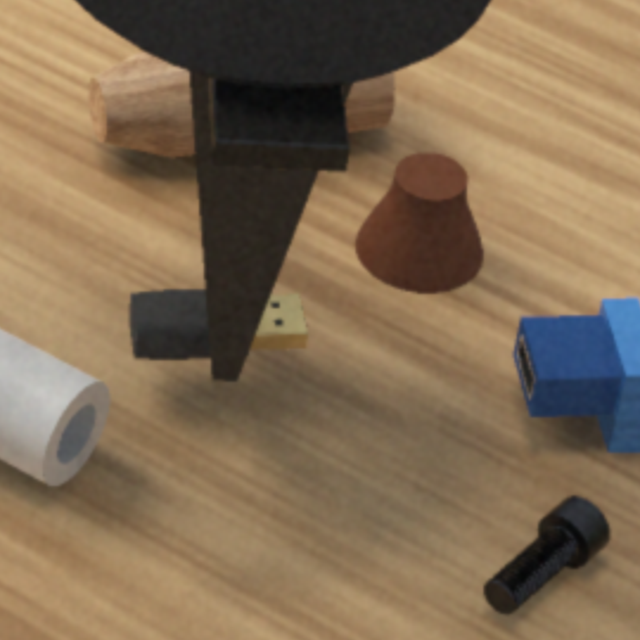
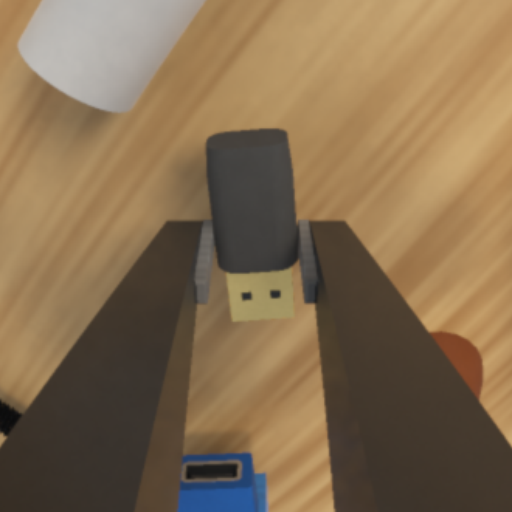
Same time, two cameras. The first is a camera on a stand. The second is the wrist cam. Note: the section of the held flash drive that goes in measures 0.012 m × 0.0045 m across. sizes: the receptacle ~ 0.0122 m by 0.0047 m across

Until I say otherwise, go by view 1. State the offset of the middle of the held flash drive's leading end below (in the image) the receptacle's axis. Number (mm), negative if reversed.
-11
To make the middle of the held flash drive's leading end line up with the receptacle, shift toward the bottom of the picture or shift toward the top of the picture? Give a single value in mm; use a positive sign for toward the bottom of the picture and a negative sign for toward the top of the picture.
11
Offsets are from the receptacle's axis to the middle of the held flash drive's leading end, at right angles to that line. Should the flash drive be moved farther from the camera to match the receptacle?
No
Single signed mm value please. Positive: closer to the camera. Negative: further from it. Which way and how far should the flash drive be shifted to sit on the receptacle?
11
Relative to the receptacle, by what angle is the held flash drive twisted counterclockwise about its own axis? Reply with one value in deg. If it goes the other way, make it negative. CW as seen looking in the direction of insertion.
0
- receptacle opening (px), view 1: [525, 366]
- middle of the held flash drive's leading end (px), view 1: [303, 321]
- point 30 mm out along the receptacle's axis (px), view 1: [380, 371]
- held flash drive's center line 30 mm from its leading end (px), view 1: [158, 325]
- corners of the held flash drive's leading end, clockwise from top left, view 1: [300, 293], [308, 333], [306, 349], [298, 309]
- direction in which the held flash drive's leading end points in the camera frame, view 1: [0.99, -0.03, 0.13]
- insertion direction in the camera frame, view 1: [0.99, -0.03, 0.13]
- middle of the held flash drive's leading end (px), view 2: [263, 314]
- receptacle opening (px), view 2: [211, 471]
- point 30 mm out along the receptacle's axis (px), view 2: [193, 373]
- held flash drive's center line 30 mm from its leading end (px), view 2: [249, 167]
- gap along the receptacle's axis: 44 mm
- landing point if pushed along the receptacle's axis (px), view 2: [277, 468]
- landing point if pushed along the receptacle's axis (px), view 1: [511, 315]
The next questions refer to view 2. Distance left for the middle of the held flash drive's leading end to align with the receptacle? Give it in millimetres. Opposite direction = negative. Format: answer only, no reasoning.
15
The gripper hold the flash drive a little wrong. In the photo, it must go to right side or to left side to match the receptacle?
Left side
